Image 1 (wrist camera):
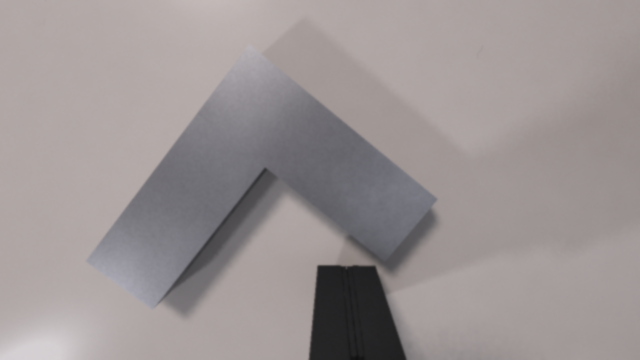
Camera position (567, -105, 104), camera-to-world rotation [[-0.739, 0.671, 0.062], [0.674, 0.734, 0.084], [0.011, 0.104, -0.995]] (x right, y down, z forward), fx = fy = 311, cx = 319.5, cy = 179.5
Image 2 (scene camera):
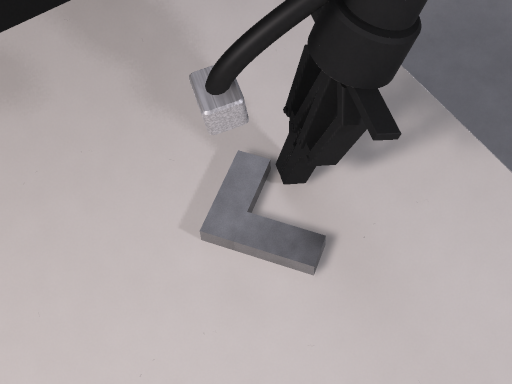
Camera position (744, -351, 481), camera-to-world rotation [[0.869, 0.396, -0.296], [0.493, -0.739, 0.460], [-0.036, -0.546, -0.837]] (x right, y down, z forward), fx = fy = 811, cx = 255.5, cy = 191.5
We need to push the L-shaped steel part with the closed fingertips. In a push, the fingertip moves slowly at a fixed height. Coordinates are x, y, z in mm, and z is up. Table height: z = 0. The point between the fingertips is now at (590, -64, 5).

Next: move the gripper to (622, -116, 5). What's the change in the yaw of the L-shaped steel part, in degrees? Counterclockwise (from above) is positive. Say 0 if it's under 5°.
-23

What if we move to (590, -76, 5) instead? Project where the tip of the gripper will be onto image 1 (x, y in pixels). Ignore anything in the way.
(320, 260)

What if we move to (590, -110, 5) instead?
(250, 185)
